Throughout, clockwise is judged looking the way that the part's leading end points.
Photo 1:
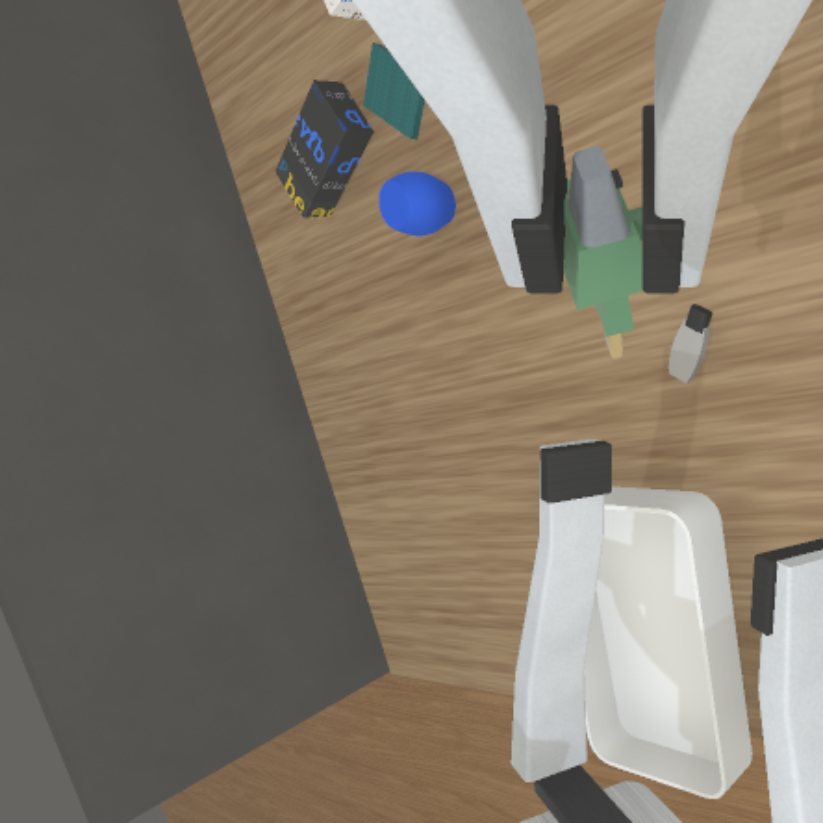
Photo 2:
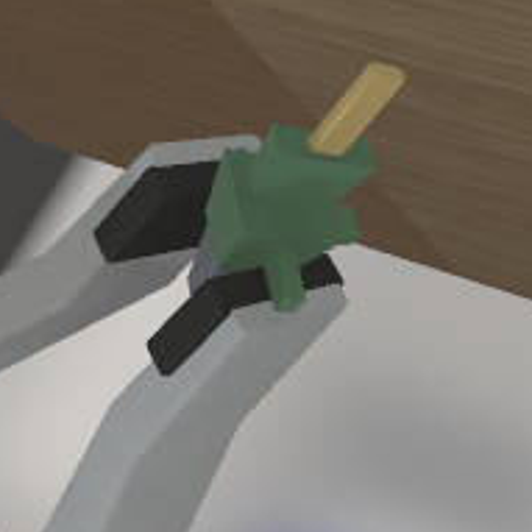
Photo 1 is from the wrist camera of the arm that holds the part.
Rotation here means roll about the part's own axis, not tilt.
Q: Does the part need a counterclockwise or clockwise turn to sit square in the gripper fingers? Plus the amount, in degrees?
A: 18° clockwise
